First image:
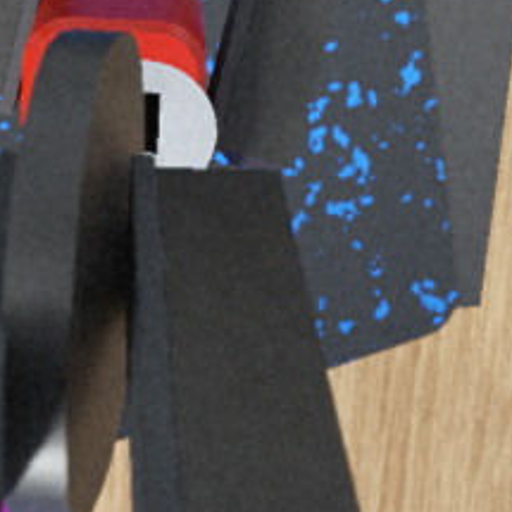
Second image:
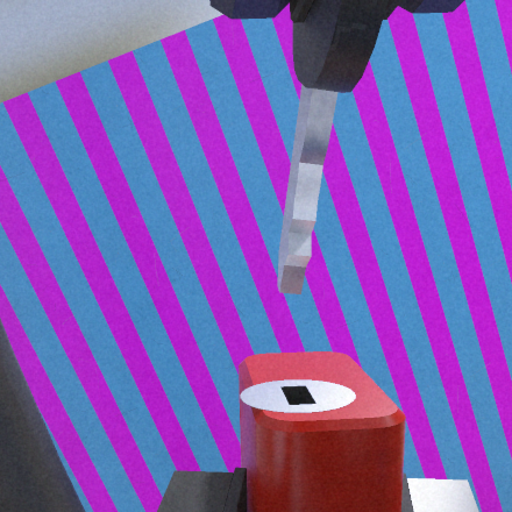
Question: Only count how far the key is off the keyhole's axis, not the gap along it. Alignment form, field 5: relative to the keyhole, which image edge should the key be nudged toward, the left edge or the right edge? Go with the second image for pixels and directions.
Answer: Right edge
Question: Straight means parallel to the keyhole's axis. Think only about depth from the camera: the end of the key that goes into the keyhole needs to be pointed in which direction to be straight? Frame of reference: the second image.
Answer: Toward the camera
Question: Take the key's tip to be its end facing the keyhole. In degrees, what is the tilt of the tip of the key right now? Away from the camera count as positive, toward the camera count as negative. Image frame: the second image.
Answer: +12°
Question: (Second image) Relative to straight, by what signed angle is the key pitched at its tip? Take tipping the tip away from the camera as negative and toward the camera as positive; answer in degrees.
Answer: -12°
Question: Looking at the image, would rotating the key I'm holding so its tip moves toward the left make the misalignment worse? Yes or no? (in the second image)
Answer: Yes
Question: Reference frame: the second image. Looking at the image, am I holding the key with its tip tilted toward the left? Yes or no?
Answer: Yes
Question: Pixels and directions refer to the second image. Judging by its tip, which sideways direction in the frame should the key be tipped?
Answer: Right
